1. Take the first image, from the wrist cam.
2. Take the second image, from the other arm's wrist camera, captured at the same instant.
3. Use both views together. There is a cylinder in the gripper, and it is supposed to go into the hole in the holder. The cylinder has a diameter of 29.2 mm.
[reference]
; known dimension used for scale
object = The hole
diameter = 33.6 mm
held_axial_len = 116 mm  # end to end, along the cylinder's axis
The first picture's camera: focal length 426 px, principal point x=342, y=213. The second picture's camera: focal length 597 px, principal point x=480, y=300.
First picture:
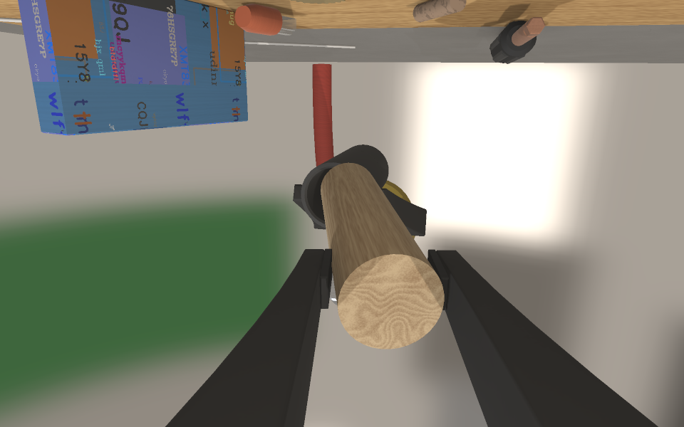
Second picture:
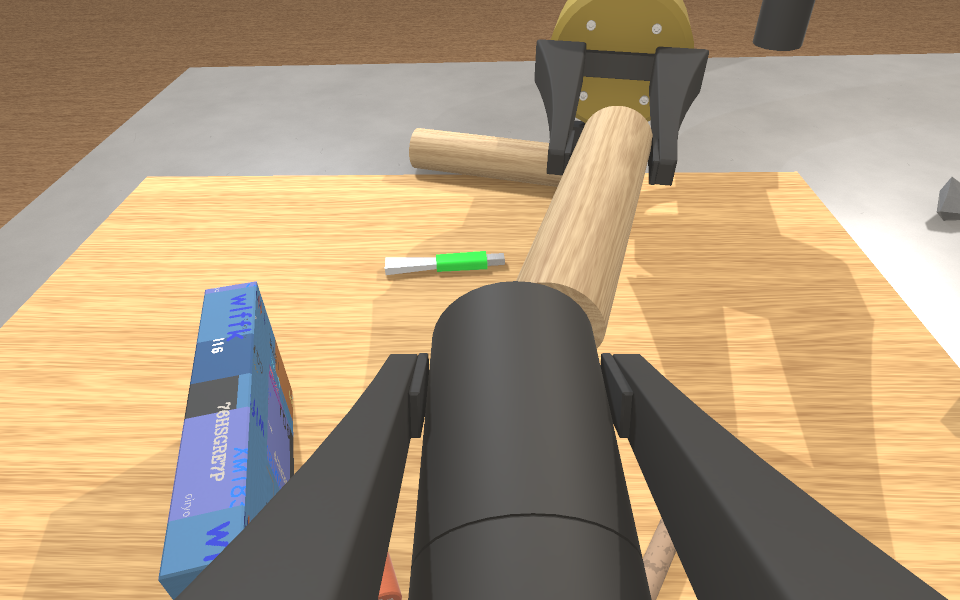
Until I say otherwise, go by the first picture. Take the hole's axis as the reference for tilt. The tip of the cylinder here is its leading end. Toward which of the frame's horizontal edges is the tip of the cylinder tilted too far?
Toward the top edge
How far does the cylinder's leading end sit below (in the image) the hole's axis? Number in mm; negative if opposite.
-9
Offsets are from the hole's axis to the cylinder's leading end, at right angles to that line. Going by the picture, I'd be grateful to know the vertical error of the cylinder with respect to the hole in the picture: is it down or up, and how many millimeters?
Up, 9 mm
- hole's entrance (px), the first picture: x=333, y=196
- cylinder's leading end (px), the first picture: x=348, y=189
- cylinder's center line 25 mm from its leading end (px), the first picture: x=353, y=203
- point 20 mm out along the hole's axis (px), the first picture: x=324, y=205
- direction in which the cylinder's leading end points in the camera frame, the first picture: [-0.09, -0.32, 0.94]
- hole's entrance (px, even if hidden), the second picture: x=512, y=345
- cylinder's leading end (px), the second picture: x=553, y=322
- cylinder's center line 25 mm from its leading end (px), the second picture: x=571, y=269
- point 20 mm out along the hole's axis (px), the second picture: x=509, y=295
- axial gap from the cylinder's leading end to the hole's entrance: 18 mm
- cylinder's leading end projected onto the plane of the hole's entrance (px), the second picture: x=560, y=369
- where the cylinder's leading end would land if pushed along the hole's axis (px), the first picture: x=355, y=183
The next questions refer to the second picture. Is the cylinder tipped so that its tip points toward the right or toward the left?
Its tip points toward the left.
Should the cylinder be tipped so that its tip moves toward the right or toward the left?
Its tip should move toward the right.
